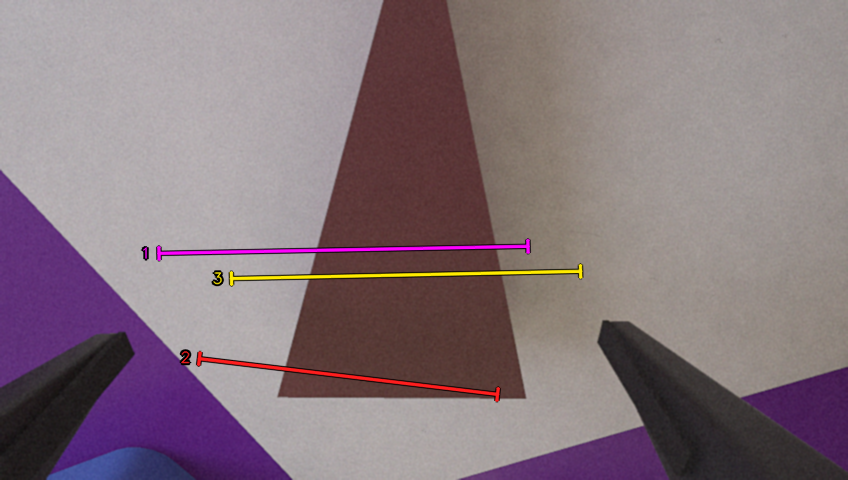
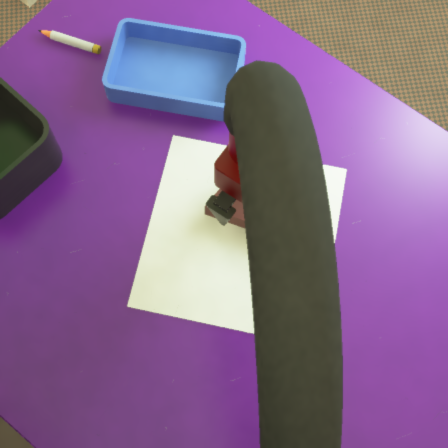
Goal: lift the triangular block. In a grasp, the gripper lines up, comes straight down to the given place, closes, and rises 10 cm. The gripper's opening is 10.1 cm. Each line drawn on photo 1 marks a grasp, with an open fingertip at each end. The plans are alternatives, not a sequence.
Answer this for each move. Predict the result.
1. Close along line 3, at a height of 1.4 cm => It's held firmly, and lifts cleanly.
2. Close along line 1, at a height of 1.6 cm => It's held firmly, and lifts cleanly.
